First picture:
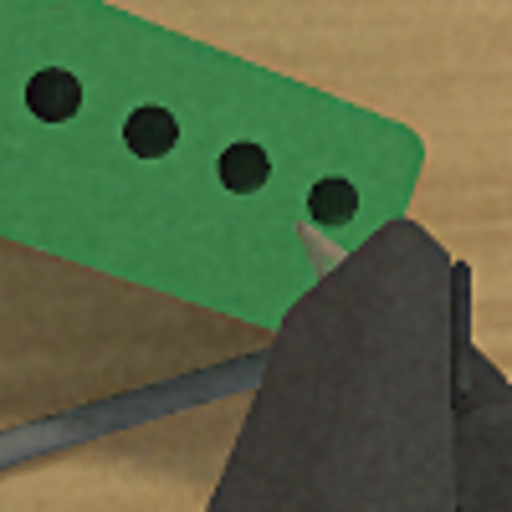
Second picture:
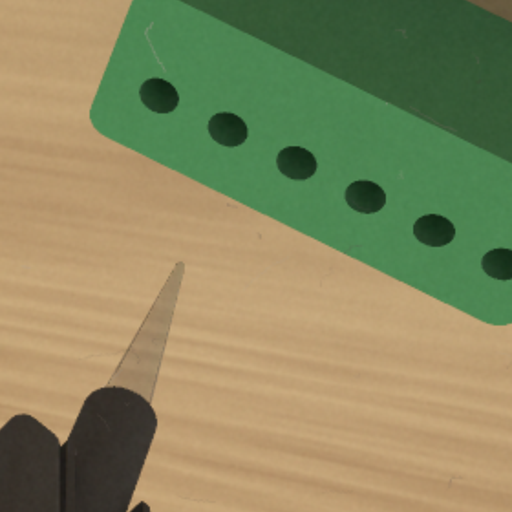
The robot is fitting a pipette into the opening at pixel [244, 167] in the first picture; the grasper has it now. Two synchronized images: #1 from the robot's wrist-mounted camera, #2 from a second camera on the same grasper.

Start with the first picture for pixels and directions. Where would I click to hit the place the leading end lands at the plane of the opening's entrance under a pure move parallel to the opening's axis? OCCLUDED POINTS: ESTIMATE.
(213, 207)

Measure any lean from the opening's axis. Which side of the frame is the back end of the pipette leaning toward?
Left

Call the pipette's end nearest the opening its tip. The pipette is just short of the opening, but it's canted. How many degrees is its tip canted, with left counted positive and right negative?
-5°

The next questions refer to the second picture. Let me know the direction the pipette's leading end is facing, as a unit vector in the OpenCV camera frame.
[0.25, -0.55, 0.80]

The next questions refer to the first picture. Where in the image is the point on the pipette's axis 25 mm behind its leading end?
(349, 285)

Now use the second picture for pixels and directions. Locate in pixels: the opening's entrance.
(227, 129)

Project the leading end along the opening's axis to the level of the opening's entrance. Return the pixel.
(252, 107)

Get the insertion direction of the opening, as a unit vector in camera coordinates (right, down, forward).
[0.33, -0.67, 0.67]

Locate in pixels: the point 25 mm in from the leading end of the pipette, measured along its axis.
(142, 361)

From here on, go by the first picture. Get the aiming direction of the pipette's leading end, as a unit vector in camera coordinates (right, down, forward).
[-0.30, -0.17, 0.94]

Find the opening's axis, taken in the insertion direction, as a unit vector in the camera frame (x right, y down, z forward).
[-0.39, 0.01, 0.92]

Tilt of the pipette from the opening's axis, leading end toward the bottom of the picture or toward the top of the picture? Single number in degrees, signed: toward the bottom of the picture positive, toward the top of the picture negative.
-10

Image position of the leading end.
(300, 226)

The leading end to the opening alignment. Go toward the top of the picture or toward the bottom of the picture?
Up

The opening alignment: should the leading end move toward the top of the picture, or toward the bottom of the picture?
Up

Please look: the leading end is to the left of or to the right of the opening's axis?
Left

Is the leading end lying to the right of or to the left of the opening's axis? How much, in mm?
4.2 mm left

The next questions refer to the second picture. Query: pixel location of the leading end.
(180, 265)

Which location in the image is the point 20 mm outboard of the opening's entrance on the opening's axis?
(195, 197)

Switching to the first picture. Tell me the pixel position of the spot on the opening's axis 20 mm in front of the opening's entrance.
(283, 172)
